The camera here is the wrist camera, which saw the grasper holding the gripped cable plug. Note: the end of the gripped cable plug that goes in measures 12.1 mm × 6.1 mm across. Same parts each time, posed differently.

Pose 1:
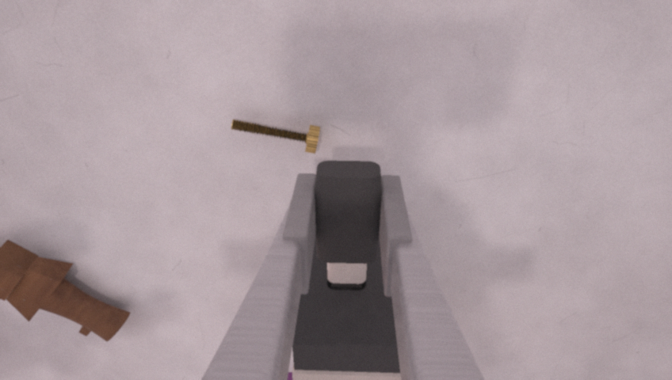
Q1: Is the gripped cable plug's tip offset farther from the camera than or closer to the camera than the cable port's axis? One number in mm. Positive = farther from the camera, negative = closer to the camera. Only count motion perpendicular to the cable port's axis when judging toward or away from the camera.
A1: -0.2

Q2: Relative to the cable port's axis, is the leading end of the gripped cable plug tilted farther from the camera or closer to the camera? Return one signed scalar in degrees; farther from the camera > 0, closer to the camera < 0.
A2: 0

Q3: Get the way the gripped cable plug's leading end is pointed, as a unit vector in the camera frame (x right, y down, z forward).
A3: [0.00, 0.82, 0.57]

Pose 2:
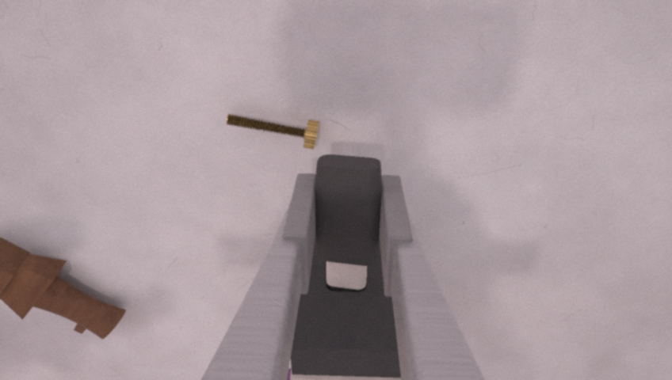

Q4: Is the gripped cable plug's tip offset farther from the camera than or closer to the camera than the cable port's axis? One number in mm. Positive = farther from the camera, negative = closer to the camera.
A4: 0.0

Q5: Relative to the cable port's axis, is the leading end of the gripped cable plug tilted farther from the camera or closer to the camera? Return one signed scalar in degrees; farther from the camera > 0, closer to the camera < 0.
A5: -10

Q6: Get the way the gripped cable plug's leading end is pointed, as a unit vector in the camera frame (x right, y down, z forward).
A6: [-0.01, 0.89, 0.45]

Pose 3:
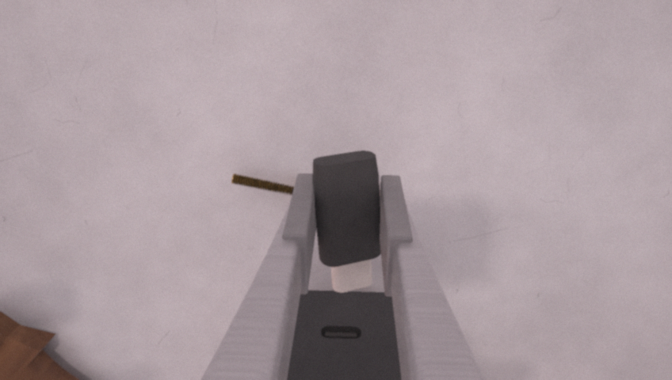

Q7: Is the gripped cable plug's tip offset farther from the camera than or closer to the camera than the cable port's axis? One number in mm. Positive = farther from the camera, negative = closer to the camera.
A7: 3.1

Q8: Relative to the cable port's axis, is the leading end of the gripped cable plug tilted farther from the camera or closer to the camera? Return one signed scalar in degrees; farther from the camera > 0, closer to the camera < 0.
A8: 2

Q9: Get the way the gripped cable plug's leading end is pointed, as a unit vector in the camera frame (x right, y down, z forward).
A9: [0.07, 0.93, 0.36]

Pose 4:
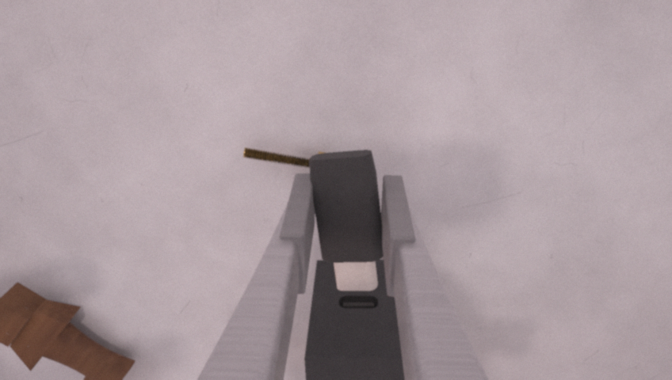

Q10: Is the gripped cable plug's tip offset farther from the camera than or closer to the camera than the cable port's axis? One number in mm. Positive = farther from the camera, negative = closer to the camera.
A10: -4.4

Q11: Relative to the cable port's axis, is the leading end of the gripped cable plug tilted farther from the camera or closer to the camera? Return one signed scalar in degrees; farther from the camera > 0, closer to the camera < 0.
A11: -8

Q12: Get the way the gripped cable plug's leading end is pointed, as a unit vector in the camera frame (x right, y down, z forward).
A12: [0.13, 0.95, 0.27]

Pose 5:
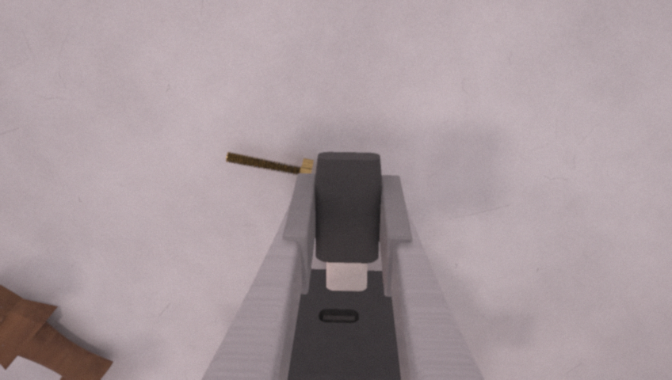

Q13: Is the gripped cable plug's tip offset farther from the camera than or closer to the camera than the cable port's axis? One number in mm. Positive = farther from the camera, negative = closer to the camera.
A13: 1.4

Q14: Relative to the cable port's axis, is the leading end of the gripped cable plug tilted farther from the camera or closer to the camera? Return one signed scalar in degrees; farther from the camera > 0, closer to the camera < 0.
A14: -7

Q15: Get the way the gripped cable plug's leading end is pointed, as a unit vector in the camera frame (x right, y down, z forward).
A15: [-0.01, 0.95, 0.32]

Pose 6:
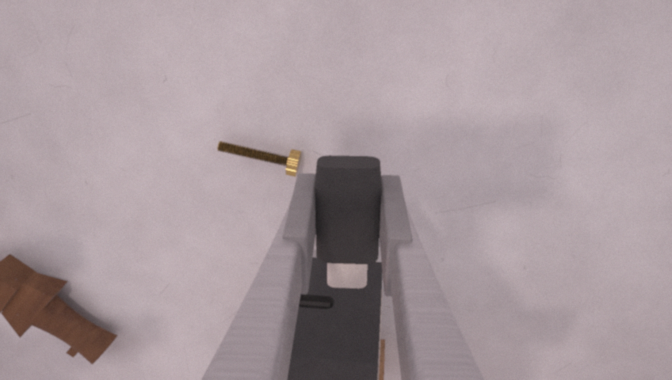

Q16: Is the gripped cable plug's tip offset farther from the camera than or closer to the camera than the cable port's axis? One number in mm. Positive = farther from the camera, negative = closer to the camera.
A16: -1.9

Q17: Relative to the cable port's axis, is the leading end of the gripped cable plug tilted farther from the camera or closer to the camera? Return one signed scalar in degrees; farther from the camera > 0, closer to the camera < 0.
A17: 0

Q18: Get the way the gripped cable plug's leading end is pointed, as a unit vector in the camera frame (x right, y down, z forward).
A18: [0.00, 0.89, 0.45]
